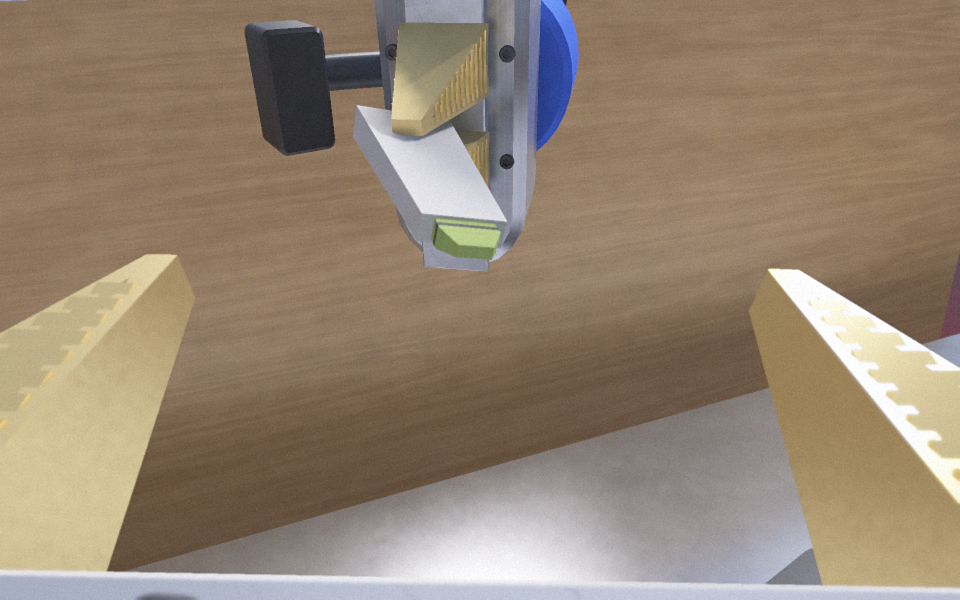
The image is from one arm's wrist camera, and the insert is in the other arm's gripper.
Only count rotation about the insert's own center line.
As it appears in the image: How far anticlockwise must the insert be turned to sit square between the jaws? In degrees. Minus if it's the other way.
+13.4
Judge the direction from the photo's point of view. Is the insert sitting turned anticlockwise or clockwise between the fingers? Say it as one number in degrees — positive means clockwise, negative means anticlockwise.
+13.4
